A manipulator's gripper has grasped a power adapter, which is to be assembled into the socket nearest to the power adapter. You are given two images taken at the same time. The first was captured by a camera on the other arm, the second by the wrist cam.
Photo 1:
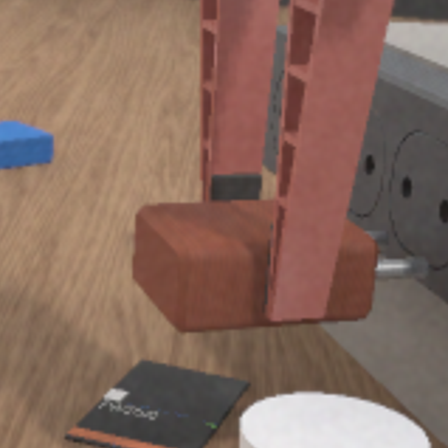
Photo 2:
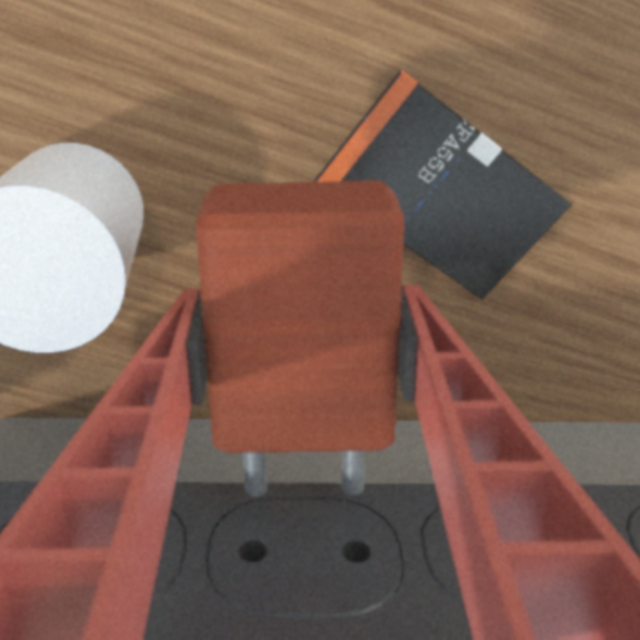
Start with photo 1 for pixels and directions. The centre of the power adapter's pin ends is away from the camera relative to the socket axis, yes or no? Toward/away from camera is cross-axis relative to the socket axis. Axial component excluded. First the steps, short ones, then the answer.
Photo 1: tip at (405, 253), socket at (425, 199)
Photo 2: tip at (304, 490), socket at (304, 551)
Let g be the gap along the axis, d the offset away from photo 1's camera, and s the offset downward in photo 1
s ≈ 12.2 mm
In photo 1 it looks 4.6 mm out along the axis: 0.88 g + 0.47 d - 0.01 s = 4.6
In photo 2 it looks -0.5 mm across the axis (right is positive): 0.93 d - 0.36 s = -0.5
Solving: g = 3.1 mm, d = 4.2 mm
=> Yes
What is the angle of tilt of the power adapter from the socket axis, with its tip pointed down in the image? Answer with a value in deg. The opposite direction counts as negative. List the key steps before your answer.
Tip at (405, 253)
50 mm back along its center line: (200, 264)
If it were straight, that would be at (197, 255)
The difference has a component of 8.5 px down in the image
At about 4.63 px/mm, that's 8.5 / 4.63 = 1.8 mm
Its rear end leans asin(1.8 / 50) = 2° that way, so its tip points up in the image
=> -2
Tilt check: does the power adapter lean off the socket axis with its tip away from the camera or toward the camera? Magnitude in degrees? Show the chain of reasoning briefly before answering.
If it were straight, the power adapter would be seen about 63° from end-on
It's seen about 61° from end-on
Its rear end leans 63 - 61 = 2° toward the camera, so its tip points away from the camera
=> Away, 2 degrees
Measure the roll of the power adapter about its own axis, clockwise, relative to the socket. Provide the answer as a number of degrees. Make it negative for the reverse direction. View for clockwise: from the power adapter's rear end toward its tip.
1
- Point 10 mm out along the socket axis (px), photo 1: (385, 199)
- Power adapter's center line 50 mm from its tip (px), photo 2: (300, 255)
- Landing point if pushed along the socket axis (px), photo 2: (304, 502)
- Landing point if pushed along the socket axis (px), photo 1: (417, 252)
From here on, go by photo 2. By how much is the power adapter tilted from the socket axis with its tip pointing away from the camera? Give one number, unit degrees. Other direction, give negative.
-1
